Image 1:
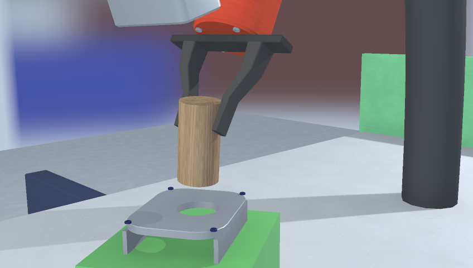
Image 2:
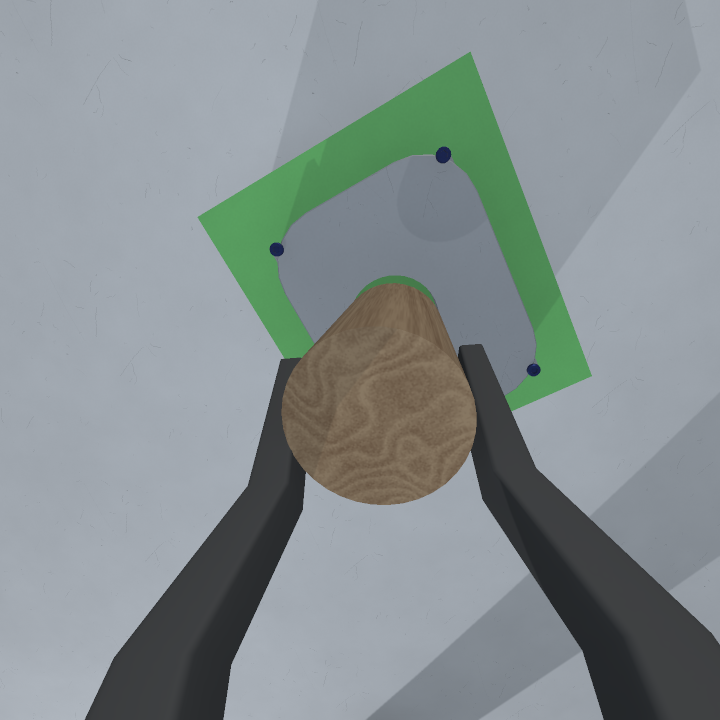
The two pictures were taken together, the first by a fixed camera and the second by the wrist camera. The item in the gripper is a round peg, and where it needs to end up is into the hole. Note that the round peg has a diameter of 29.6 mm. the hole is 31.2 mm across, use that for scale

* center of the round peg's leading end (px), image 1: (198, 179)
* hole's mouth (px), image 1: (197, 208)
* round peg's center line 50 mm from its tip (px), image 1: (200, 111)
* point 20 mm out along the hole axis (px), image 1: (197, 181)
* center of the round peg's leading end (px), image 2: (392, 333)
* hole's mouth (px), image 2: (394, 320)
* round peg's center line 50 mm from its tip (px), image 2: (380, 401)
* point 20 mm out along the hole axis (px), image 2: (398, 335)
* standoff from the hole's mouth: 22.1 mm
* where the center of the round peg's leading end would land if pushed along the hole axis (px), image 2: (389, 317)
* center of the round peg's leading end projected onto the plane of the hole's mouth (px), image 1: (198, 209)
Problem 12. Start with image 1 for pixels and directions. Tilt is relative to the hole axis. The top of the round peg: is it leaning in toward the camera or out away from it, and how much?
In toward the camera, 5 degrees
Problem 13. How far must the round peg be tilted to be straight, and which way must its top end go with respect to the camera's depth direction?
5 degrees, top end away from the camera
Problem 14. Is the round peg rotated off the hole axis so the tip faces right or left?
left
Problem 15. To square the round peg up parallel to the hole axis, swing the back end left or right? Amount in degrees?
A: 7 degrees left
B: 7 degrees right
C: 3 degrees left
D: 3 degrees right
C
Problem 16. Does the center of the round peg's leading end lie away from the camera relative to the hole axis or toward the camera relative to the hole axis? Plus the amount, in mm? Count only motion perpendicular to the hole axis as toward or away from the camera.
toward, 2.1 mm
